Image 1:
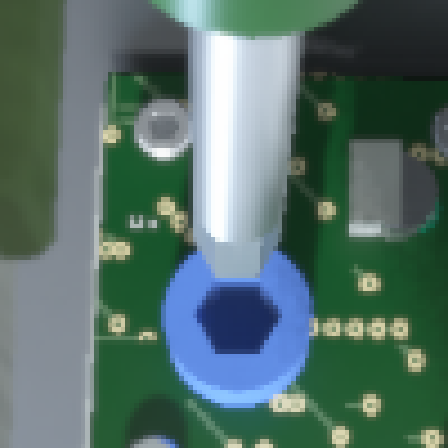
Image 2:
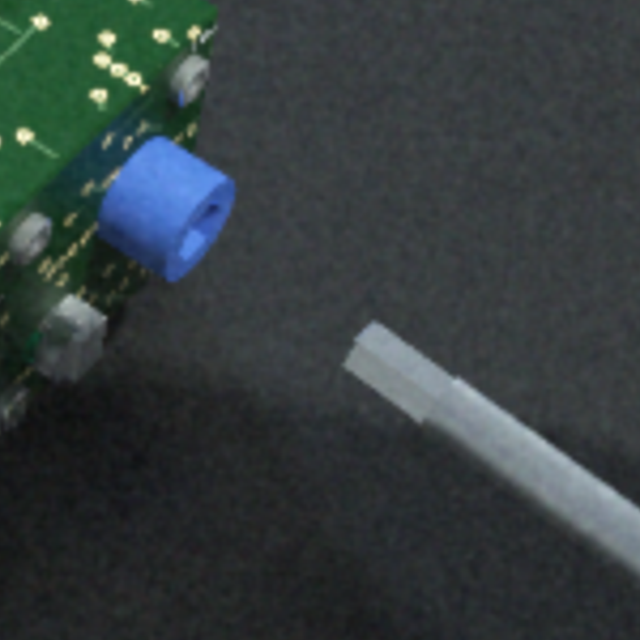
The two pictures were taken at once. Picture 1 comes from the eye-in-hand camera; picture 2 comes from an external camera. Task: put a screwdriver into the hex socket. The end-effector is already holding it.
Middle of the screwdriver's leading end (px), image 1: [236, 241]
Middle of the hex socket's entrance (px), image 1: [237, 314]
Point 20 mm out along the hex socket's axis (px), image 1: [235, 264]
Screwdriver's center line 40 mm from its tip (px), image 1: [246, 29]
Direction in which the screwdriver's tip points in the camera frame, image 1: [-0.01, 0.48, 0.88]
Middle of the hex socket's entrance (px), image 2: [200, 230]
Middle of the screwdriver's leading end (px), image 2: [358, 343]
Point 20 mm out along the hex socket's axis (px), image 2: [364, 335]
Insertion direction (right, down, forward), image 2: [-0.76, -0.51, 0.41]
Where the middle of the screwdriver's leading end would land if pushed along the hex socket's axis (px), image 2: [198, 241]
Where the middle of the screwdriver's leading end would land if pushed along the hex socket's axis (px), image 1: [239, 292]
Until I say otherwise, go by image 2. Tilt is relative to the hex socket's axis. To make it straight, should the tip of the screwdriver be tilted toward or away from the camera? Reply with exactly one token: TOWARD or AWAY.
AWAY
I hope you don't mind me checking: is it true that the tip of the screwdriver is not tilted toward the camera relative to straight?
No
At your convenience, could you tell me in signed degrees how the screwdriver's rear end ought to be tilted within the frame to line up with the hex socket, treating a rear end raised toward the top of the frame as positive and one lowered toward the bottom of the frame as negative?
+4°
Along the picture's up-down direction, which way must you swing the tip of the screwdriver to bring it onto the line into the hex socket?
Downward
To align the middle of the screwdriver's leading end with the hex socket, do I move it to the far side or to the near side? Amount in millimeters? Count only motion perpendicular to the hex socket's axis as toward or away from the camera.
Near side, 1.4 mm
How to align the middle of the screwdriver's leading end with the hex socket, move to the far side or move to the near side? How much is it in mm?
Near side, 1.4 mm
